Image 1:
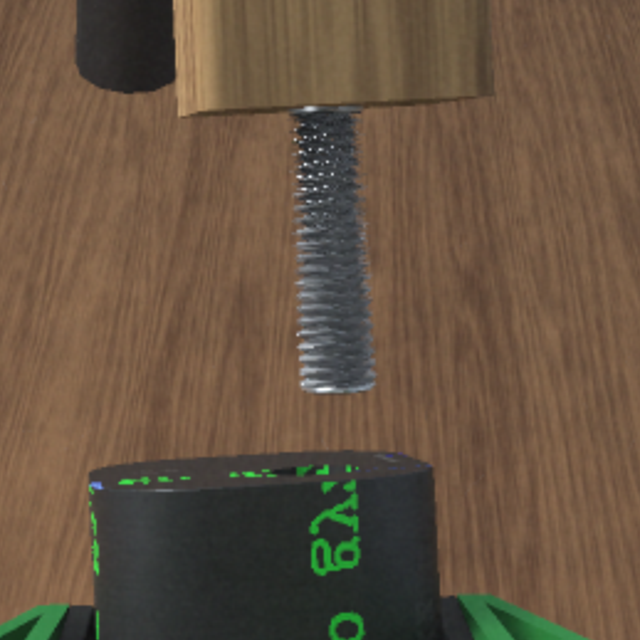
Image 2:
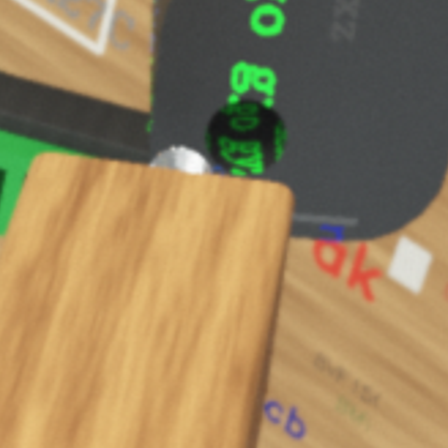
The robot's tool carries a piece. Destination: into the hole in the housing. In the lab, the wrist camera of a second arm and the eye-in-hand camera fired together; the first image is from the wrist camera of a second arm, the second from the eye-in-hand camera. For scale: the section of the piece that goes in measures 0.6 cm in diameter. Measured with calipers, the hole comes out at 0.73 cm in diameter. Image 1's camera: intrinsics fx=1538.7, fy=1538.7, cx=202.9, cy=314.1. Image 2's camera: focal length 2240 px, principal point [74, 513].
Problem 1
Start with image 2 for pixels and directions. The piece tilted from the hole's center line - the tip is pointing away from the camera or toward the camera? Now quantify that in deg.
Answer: Away, 2°
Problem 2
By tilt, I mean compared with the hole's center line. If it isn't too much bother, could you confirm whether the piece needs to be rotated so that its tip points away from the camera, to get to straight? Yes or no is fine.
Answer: No
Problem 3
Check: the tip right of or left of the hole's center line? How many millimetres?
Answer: Left, 5.9 mm
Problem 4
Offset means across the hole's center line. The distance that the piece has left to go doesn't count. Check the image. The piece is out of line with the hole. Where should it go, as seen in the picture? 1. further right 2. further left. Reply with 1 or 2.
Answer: 1
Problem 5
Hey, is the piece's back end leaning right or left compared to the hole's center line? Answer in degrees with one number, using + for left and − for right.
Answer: 6
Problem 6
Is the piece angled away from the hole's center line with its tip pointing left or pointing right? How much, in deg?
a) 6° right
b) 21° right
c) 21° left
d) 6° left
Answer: a
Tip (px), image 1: [338, 388]
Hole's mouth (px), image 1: [312, 470]
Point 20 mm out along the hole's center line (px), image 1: [299, 221]
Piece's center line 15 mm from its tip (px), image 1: [329, 192]
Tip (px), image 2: [180, 178]
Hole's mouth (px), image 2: [245, 137]
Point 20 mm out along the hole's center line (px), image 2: [252, 238]
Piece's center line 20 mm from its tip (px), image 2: [152, 279]
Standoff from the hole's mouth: 6.7 mm
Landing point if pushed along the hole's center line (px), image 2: [179, 145]
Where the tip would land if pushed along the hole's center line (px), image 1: [343, 476]
